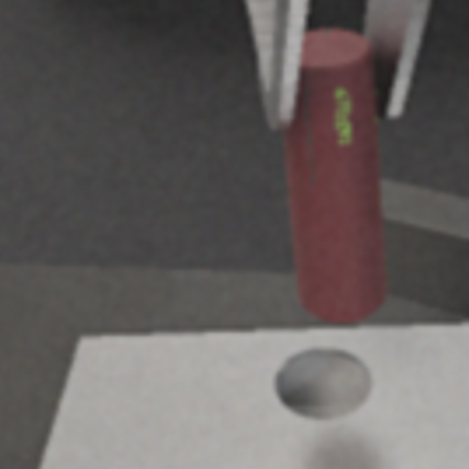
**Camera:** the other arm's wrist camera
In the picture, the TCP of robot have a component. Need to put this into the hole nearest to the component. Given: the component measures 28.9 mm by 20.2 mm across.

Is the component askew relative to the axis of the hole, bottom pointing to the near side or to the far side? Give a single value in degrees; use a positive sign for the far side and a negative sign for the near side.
0
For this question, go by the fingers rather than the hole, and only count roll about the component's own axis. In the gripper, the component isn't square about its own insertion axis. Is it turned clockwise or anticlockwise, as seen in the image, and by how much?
clockwise, 10°
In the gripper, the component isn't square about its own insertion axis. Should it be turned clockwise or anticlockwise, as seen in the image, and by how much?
anticlockwise, 10°
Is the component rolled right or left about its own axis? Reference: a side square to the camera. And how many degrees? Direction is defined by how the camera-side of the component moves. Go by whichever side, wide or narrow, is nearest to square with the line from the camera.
Right, 2°
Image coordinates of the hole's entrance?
(323, 381)
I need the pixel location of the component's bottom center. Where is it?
(342, 294)
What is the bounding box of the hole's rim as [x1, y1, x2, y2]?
[274, 347, 372, 419]
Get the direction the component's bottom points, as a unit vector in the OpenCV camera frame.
[0.07, 0.92, 0.39]
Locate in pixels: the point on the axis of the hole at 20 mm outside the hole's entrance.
(321, 306)
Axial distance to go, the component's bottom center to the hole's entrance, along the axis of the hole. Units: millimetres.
23.0 mm
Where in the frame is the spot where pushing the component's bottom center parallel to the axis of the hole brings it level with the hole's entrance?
(344, 381)
